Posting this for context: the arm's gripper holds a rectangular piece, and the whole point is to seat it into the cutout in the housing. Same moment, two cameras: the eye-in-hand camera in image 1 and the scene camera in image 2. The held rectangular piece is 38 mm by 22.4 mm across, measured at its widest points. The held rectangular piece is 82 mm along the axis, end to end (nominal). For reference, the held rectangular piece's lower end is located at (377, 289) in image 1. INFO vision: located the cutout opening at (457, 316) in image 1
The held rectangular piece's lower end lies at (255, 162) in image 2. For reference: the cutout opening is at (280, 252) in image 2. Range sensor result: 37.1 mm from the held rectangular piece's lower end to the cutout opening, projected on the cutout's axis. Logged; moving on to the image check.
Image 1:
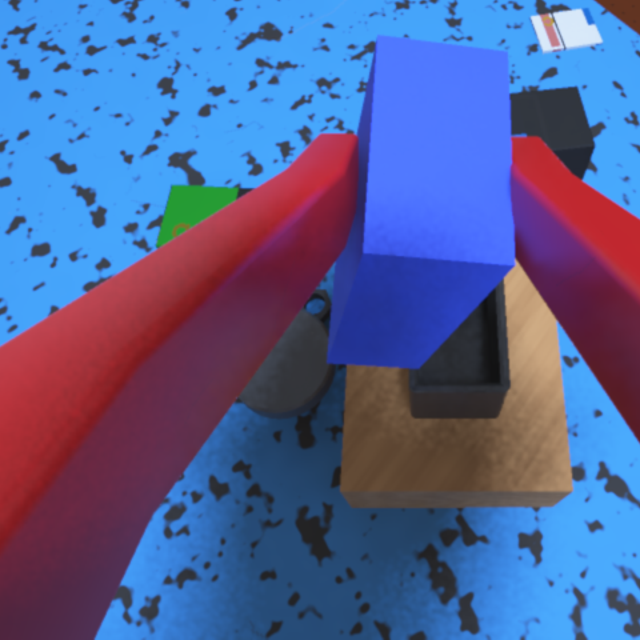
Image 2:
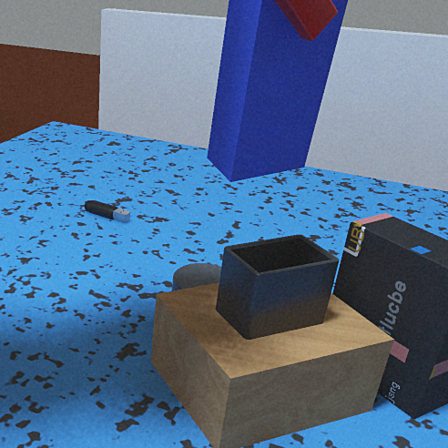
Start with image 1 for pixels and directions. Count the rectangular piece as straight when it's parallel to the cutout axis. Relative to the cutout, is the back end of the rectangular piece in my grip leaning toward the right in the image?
Yes

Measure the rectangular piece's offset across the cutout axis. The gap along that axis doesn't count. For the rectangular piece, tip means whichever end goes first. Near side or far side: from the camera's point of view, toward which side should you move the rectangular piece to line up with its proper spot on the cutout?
Far side

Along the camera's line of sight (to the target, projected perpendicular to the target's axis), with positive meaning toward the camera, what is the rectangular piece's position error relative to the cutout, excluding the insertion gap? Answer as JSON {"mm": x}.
{"mm": 5.9}

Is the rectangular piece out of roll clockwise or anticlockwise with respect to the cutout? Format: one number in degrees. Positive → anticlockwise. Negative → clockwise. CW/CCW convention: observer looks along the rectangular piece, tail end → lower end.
-1

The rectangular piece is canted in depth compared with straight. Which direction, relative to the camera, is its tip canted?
Away from the camera

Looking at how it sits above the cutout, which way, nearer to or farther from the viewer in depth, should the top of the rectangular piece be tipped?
Away from the viewer
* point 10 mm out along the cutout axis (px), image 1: (459, 304)
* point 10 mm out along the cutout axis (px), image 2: (284, 233)
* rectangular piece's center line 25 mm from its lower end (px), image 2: (265, 112)
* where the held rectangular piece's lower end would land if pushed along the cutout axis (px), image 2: (243, 234)
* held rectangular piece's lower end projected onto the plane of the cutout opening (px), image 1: (383, 335)

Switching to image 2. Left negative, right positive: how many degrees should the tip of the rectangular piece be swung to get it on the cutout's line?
2°

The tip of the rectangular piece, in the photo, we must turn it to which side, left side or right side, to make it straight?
right
